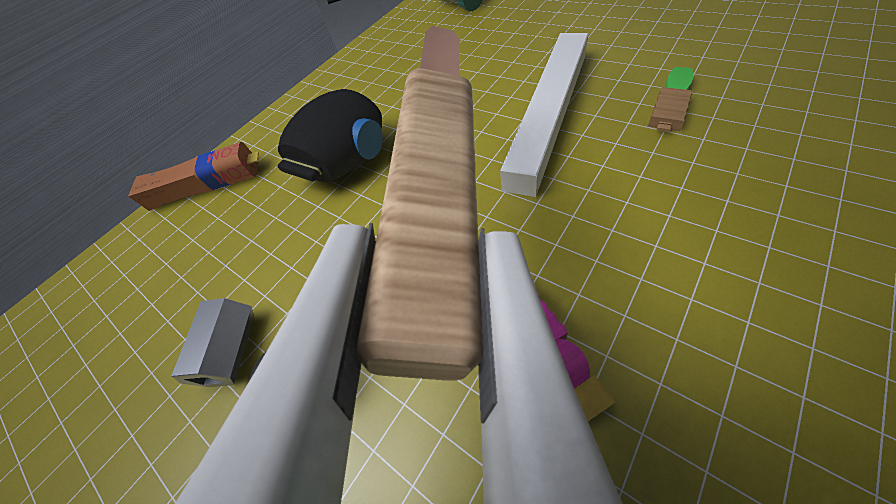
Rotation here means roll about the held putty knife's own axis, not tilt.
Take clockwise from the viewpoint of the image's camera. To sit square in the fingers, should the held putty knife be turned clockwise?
No
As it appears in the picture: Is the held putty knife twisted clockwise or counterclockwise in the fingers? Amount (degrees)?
Clockwise, 7°
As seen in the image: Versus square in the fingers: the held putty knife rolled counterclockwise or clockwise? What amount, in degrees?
Clockwise, 7°
